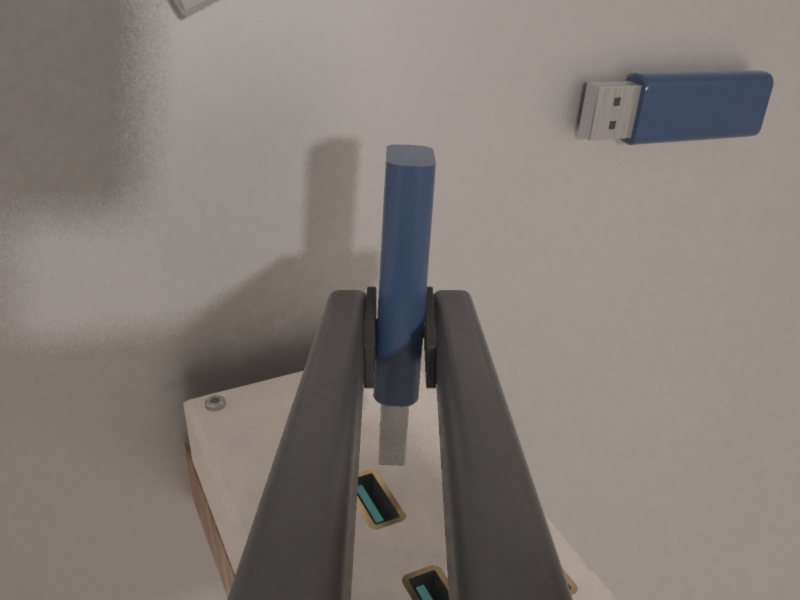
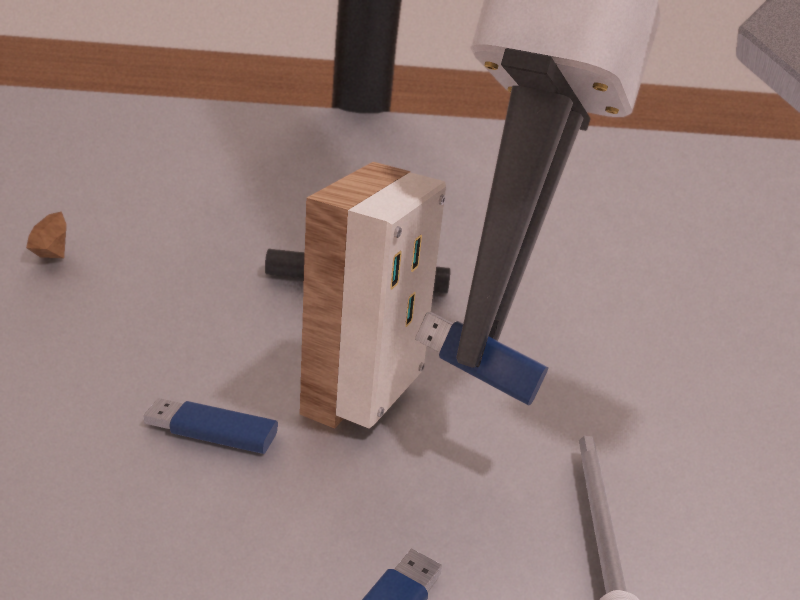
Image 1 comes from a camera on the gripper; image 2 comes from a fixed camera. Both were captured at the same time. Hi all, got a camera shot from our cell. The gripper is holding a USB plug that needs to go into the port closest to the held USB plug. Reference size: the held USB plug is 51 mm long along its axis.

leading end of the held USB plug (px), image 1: [391, 447]
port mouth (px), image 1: [373, 498]
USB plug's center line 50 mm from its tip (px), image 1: [410, 161]
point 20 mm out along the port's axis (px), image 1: [371, 405]
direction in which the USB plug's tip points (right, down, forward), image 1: [-0.06, 0.93, 0.36]
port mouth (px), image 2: [410, 309]
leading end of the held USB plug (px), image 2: [422, 325]
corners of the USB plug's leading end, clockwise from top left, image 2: [426, 311], [430, 311], [418, 339], [414, 339]
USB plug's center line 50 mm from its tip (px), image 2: [535, 385]
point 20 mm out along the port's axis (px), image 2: [456, 324]
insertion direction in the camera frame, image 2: [-0.89, -0.29, 0.36]
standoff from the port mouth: 8 mm
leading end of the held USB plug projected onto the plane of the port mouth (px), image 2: [404, 319]
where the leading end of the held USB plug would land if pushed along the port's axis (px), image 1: [392, 481]
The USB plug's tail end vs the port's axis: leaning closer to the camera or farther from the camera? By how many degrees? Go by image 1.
farther, 8.2°
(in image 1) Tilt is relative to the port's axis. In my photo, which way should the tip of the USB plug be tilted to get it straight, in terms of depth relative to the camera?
Away from the camera
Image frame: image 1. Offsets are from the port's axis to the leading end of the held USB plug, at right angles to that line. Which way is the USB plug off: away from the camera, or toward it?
away
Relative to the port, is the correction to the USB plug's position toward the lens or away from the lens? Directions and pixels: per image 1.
Toward the lens
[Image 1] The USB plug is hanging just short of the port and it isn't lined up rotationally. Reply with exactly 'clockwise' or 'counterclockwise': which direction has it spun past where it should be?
clockwise
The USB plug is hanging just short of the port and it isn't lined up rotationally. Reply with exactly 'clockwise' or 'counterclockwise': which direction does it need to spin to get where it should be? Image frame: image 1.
counterclockwise
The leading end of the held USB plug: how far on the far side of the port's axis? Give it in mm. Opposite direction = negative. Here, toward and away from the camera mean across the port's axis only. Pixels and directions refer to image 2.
-3
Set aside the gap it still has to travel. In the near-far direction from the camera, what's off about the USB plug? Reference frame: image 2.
It's too near the camera.
